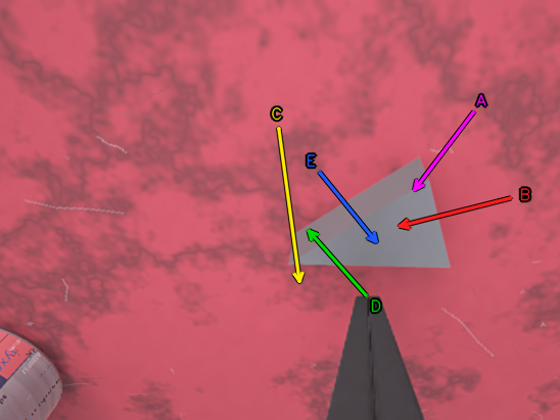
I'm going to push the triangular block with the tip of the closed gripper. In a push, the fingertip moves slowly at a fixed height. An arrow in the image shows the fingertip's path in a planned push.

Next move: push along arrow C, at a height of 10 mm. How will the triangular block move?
It slides, and turns counterclockwise by about 25° (seen from above).
